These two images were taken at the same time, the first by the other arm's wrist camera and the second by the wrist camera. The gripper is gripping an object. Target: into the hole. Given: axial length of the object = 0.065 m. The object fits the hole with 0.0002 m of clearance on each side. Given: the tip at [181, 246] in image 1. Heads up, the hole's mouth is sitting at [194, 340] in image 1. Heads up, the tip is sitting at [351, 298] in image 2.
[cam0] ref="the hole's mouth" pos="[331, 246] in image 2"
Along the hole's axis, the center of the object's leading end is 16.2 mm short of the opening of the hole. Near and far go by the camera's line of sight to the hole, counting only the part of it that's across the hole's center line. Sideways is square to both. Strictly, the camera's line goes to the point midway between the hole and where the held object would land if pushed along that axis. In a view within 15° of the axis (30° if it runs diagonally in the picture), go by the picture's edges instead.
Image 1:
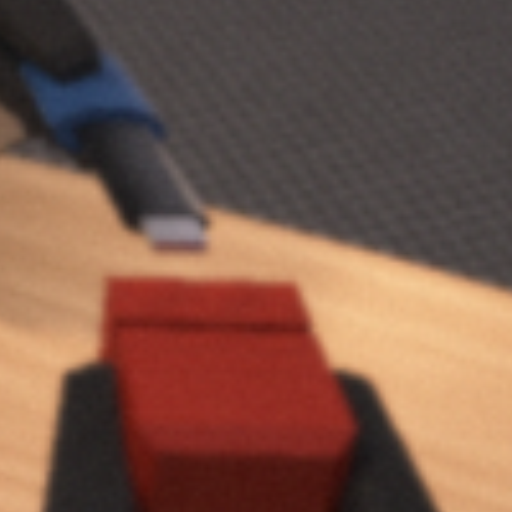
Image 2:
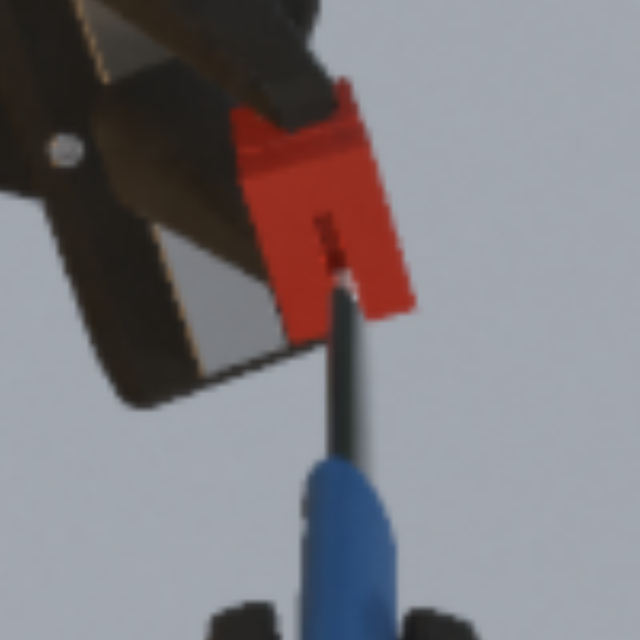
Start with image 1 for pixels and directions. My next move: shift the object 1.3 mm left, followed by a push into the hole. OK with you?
Not yet. Swing the object's rear end 6.0° right and 4.4° towards the camera, pivoting on its tip. Then make that move, and guide it straight in.

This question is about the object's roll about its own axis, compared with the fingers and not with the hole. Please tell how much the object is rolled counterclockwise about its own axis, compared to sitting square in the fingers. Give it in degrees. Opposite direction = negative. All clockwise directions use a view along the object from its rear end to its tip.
22.1

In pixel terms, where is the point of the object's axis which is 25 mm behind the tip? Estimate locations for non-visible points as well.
[129, 162]

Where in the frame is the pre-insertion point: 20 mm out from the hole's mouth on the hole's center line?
[163, 234]

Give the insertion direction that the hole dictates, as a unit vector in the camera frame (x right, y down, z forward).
[-0.03, 0.54, -0.84]

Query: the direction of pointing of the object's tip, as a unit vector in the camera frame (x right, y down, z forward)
[0.04, 0.44, -0.90]

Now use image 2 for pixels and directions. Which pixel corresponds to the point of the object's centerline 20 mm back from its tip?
[351, 419]

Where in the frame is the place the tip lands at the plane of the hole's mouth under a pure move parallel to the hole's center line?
[334, 232]

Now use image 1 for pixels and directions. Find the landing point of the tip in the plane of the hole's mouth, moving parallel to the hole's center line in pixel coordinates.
[208, 334]

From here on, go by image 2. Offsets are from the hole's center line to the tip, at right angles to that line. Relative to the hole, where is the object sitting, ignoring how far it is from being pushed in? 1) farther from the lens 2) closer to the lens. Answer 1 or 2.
2

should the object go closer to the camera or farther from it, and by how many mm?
farther from the camera, 1.2 mm
